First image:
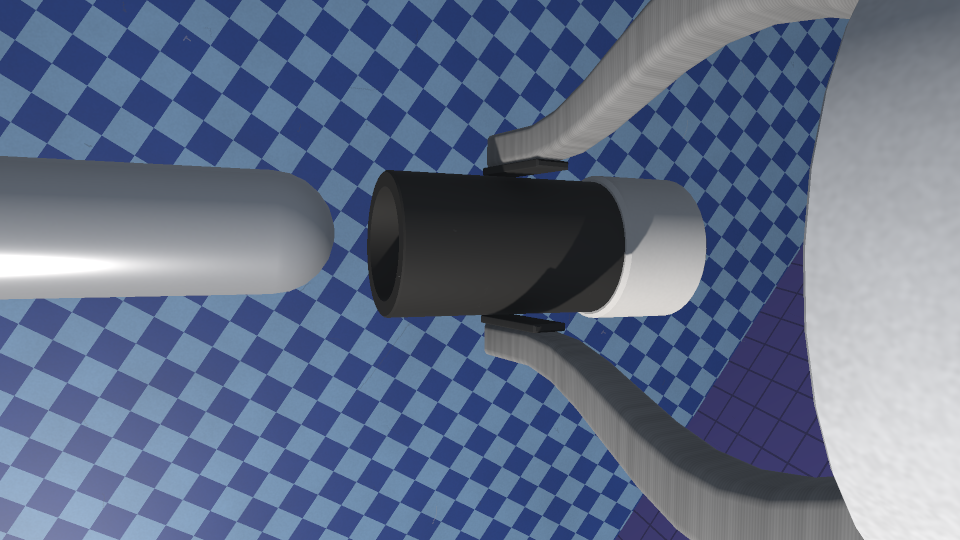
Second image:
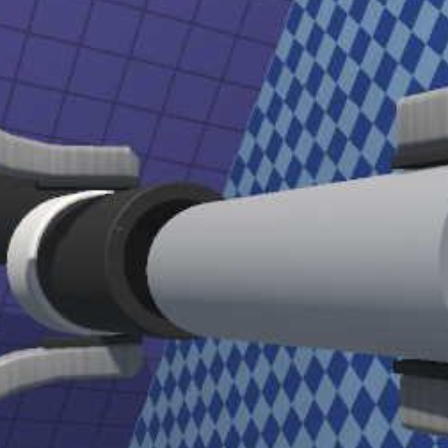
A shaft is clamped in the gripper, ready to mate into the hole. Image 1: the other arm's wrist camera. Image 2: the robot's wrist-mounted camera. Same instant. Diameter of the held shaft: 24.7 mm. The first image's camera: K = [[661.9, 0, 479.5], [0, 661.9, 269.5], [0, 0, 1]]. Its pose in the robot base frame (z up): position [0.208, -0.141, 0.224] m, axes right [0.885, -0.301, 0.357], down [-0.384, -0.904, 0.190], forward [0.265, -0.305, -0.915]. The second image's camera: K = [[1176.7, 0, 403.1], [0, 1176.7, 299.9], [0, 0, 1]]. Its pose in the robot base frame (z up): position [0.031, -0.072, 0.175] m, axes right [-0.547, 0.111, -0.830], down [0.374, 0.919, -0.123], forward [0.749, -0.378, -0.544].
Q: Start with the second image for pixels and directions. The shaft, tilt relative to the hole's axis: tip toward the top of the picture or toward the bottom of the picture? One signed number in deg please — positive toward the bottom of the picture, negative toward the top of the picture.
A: 0
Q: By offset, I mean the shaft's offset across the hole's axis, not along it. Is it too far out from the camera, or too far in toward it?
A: Too far in toward the camera, 3 mm.
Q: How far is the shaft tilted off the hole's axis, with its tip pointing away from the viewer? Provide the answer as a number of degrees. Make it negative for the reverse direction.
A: 1
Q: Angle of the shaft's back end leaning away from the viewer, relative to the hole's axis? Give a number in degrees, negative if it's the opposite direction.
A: -1
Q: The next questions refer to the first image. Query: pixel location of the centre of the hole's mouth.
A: (383,244)
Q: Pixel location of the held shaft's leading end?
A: (332,233)
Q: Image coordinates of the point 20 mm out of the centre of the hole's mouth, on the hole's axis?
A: (288,242)
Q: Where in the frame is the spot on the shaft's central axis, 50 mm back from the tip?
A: (47,228)
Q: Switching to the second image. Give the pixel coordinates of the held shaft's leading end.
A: (191,271)
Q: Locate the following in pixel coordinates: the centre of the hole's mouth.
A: (183,260)
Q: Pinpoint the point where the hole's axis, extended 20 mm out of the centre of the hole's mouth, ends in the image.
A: (222,259)
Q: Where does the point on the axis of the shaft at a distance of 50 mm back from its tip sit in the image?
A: (308,267)
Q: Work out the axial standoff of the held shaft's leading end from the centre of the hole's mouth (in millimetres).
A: 12 mm
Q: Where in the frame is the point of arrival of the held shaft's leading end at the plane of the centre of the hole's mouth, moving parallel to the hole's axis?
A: (170,271)
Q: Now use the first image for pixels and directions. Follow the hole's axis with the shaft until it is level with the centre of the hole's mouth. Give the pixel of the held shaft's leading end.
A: (386,234)
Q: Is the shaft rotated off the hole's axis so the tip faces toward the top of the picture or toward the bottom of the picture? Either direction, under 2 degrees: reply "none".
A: none
